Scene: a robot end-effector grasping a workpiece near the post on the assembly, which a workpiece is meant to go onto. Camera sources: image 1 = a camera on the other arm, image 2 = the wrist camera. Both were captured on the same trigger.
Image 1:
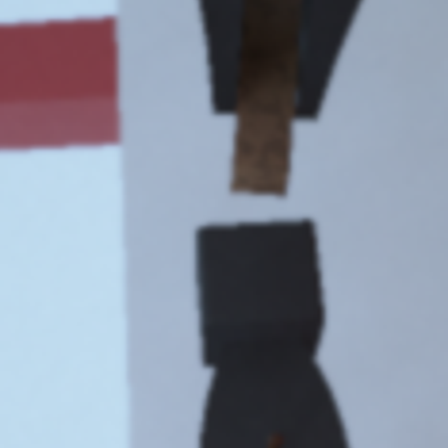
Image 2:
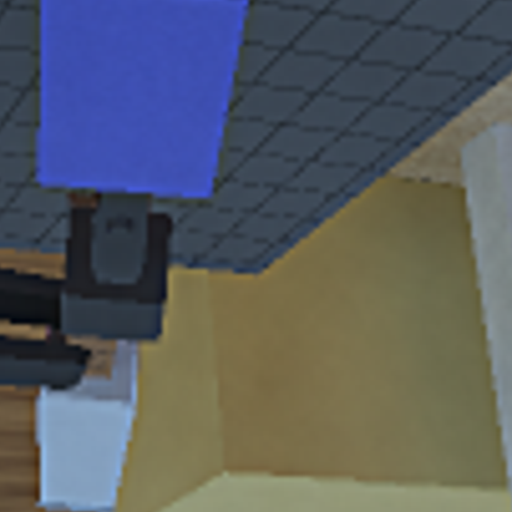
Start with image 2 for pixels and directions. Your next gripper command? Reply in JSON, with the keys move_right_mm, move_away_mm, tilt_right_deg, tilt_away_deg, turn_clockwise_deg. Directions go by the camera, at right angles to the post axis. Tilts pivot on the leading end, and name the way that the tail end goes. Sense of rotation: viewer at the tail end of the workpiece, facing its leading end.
{"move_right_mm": -2.1, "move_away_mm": 0.1, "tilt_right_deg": 1, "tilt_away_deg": -9, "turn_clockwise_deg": 0}
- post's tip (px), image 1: (259, 181)
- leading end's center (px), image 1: (253, 246)
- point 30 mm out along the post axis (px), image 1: (240, 447)
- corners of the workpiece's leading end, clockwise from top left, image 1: (195, 224), (316, 217), (305, 267), (195, 274)
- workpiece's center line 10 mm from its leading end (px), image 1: (260, 332)
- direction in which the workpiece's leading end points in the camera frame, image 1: [-0.07, -0.94, 0.34]
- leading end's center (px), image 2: (113, 295)
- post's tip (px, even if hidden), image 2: (95, 309)
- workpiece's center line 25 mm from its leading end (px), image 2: (123, 197)
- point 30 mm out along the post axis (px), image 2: (103, 230)
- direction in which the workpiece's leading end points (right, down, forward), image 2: [-0.01, 0.46, 0.89]
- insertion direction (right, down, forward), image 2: [0.00, 0.32, 0.95]
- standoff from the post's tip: 6.9 mm
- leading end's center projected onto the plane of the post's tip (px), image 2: (111, 311)
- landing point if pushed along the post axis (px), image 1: (257, 190)
